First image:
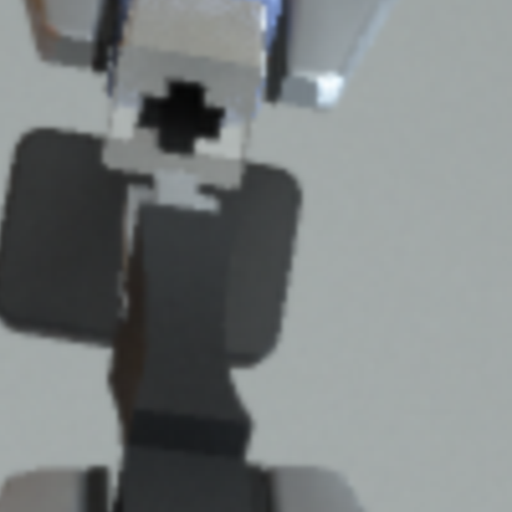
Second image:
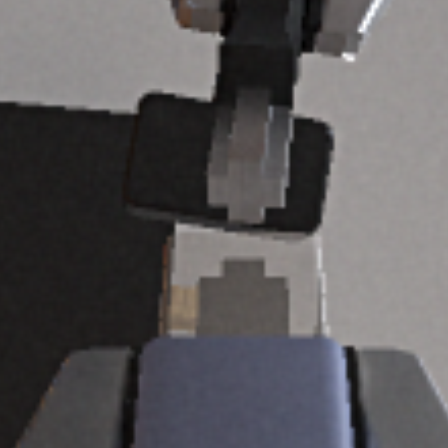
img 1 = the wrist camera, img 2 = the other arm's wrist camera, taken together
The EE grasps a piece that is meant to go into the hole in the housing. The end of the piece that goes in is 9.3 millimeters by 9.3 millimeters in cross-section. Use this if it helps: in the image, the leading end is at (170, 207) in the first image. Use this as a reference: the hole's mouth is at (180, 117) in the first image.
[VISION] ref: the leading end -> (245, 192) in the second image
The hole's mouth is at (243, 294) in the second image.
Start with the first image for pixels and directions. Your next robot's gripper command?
Tilt the piece's tail end 4 degrees to the left, pivoting on its leading end. Move the piece 1.4 mm nearer to the camera. Then guide it straight in.
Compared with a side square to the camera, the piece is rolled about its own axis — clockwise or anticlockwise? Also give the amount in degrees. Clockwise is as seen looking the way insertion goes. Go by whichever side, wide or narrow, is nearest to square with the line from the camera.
10 degrees clockwise
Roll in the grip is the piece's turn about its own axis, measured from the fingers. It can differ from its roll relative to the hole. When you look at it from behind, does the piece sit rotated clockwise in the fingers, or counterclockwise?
clockwise
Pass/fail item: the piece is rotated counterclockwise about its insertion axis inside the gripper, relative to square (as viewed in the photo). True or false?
False
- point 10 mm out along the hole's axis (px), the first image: (174, 159)
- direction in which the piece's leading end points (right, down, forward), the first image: [-0.02, -0.67, 0.75]
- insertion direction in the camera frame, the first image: [0.05, -0.66, 0.75]
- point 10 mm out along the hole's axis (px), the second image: (243, 240)
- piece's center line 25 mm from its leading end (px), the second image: (258, 91)
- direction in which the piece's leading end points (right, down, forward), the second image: [-0.07, 0.65, -0.75]
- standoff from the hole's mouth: 18.1 mm
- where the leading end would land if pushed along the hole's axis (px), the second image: (245, 284)
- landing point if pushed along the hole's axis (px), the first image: (181, 128)
